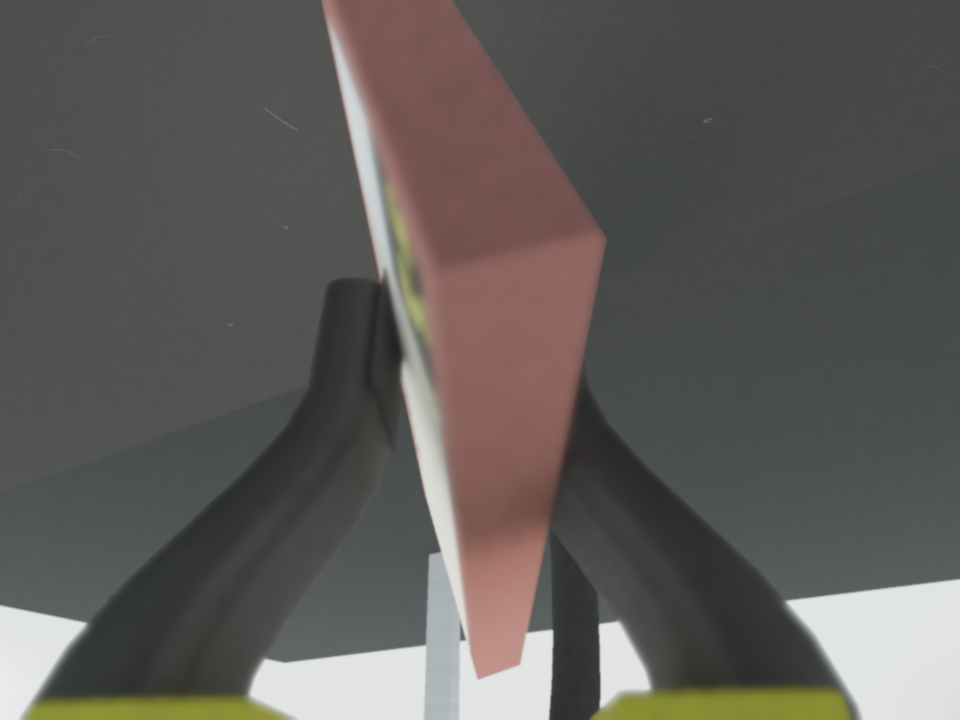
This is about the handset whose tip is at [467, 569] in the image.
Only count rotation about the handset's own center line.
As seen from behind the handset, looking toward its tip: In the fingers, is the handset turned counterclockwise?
Yes

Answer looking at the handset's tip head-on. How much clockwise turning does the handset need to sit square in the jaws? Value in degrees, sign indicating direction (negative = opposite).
-17
